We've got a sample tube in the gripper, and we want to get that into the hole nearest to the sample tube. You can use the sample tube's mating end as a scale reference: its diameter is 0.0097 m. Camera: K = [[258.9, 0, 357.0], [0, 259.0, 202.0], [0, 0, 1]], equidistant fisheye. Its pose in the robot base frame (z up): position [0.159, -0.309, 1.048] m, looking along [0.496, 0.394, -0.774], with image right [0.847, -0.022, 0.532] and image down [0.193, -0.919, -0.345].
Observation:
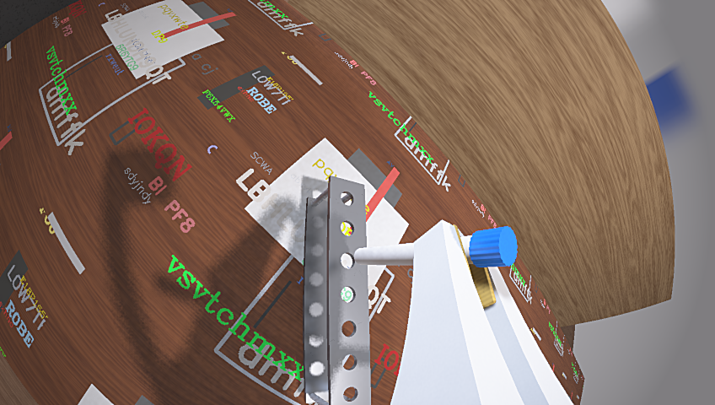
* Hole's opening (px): (348, 260)
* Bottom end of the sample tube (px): (360, 256)
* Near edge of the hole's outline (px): (341, 262)
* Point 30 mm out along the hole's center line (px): (375, 251)
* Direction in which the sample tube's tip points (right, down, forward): [-0.47, 0.20, 0.86]
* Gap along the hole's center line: 17.8 mm
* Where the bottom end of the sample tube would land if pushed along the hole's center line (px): (345, 261)
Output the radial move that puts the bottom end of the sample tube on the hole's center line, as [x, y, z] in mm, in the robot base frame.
[1.9, 0.6, 0.0]
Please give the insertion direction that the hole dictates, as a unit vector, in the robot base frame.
[0.00, 0.00, -1.00]
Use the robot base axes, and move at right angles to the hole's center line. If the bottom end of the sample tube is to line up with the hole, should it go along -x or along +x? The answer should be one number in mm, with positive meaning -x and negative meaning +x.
-1.9
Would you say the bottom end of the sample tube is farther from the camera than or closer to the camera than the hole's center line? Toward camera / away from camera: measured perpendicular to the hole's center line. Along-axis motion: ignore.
Closer
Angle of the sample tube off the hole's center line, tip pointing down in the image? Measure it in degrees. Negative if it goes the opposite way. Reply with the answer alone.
-8
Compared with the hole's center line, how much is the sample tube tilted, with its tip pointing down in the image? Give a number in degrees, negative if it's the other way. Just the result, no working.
-8
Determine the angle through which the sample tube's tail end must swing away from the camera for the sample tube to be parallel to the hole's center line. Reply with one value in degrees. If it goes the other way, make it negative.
7
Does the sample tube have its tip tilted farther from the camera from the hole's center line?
Yes
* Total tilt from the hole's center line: 11 deg
